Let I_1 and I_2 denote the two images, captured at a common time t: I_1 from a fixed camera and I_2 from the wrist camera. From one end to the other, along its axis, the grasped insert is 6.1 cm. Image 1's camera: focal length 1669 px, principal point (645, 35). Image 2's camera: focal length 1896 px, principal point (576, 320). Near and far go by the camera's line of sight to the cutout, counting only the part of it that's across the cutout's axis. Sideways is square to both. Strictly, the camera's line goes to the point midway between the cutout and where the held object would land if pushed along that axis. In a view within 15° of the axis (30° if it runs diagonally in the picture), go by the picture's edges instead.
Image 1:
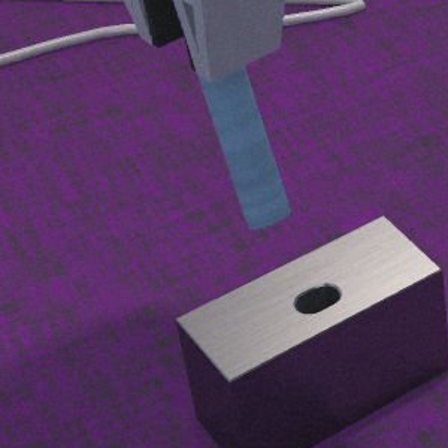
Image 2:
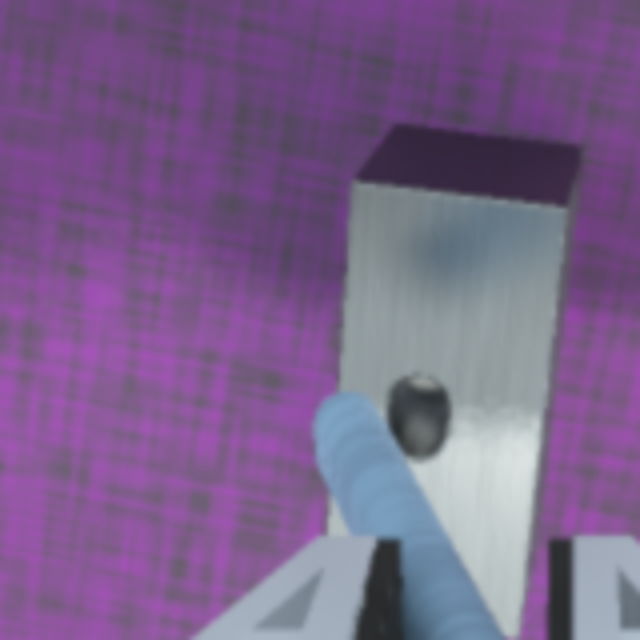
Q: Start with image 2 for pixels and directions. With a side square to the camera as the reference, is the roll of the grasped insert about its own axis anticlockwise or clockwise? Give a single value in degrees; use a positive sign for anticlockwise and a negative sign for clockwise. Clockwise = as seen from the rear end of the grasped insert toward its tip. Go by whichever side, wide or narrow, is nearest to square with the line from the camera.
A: -22
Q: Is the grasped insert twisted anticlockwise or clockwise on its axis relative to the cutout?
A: Anticlockwise
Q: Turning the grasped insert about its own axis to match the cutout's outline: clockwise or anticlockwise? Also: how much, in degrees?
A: 6 degrees clockwise
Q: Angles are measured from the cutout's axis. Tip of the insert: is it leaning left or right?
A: Left.
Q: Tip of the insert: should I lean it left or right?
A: Right.
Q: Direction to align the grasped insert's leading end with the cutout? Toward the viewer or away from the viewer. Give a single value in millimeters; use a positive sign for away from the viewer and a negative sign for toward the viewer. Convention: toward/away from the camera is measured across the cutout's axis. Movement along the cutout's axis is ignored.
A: +8
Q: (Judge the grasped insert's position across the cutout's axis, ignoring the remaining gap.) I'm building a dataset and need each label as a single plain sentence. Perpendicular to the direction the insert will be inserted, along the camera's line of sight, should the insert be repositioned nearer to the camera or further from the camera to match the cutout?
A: It should be repositioned further from the camera.
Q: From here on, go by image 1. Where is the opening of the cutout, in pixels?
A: (317, 298)
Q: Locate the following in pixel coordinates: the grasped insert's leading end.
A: (270, 220)
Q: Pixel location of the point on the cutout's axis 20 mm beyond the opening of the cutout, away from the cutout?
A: (307, 224)
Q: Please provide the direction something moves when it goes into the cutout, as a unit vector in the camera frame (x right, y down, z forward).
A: [-0.01, 0.82, 0.57]
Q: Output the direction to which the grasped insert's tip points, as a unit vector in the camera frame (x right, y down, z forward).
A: [0.23, 0.93, 0.30]
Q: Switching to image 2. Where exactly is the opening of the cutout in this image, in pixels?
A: (417, 419)
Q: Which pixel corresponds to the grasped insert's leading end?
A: (346, 434)
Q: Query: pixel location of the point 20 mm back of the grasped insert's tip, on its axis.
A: (394, 529)
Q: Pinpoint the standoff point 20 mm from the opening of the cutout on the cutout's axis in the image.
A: (387, 492)
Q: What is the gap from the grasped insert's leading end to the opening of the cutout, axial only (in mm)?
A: 28
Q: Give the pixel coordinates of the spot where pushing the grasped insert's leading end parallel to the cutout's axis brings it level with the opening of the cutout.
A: (394, 336)
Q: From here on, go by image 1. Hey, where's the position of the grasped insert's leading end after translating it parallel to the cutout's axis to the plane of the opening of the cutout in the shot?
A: (287, 327)
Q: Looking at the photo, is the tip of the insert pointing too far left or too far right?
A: It's pointing too far right.
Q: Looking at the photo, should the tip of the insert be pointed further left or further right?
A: It should be pointed further left.
